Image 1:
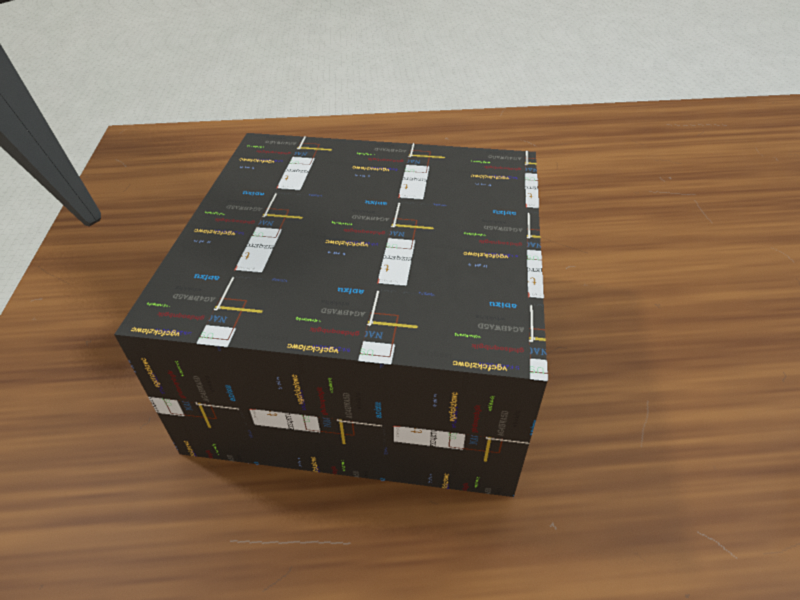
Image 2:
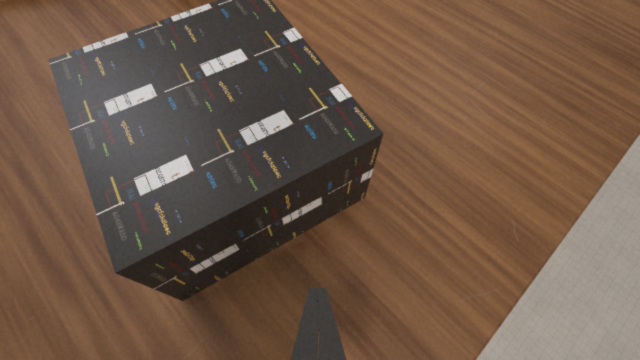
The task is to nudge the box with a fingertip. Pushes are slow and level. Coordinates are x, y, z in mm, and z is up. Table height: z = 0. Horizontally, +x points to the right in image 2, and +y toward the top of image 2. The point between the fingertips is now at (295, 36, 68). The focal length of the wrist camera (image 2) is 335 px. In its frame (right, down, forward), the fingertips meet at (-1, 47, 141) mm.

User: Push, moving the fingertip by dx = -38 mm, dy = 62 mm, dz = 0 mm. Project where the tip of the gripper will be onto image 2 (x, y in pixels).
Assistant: (243, 164)

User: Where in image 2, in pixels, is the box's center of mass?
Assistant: (222, 135)

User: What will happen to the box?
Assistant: It slides along with almost no turn.

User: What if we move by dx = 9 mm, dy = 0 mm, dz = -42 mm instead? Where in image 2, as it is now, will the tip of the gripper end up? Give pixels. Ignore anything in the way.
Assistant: (333, 305)

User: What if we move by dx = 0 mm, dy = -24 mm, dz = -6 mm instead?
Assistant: (317, 355)

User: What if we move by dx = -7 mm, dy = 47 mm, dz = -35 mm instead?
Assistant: (305, 218)

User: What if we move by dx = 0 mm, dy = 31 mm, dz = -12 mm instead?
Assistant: (317, 231)
